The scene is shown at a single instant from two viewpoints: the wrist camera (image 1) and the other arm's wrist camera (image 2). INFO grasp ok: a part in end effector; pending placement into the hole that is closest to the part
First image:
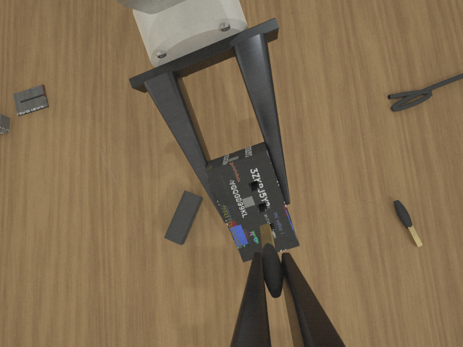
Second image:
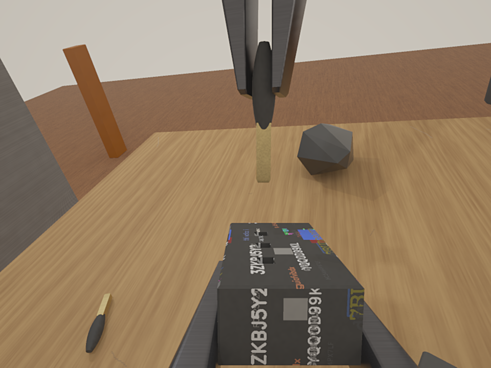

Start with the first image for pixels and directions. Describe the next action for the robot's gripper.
It's lined up and straight, so slide it straight in.
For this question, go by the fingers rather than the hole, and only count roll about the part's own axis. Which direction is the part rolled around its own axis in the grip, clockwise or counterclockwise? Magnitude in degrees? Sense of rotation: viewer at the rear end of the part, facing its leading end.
Hard to tell from this view: somewhere between 5° counterclockwise and 37° counterclockwise. I'd look again from closer, or from another side.
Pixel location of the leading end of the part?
(265, 227)
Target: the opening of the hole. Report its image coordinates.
(262, 207)
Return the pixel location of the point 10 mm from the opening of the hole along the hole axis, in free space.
(263, 216)
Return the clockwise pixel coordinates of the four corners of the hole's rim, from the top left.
(256, 205), (265, 202), (268, 210), (259, 212)
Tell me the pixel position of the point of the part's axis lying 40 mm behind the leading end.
(274, 288)
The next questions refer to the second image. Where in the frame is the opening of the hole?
(263, 245)
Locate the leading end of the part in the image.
(263, 182)
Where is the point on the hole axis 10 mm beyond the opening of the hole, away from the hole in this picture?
(263, 215)
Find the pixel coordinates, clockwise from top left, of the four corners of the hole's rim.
(255, 242), (269, 242), (271, 247), (255, 247)
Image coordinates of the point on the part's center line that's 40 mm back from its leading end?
(264, 50)
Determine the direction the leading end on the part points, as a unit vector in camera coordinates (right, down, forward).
[0.00, 0.99, 0.12]
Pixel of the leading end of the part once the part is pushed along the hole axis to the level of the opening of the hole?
(262, 245)
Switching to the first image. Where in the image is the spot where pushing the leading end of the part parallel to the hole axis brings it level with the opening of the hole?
(262, 207)
